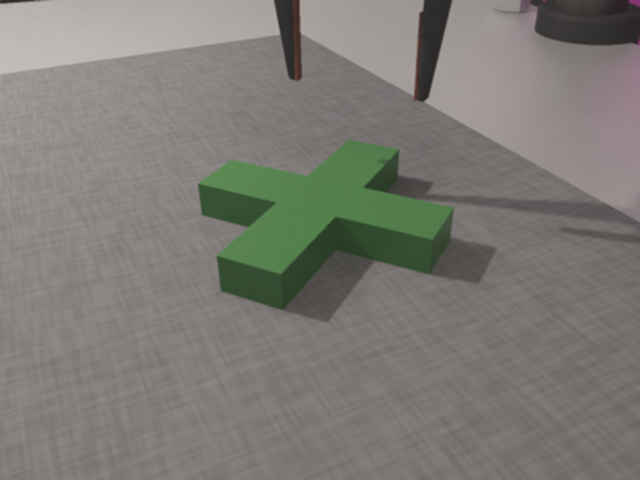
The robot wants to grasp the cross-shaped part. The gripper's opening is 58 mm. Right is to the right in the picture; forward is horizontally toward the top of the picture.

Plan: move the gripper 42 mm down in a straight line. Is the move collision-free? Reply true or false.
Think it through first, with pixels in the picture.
Path of the gripper's tip: [355, 89] to [354, 173]
Height above the table: 56 mm to 14 mm
Nothing is in the way.
Answer: true
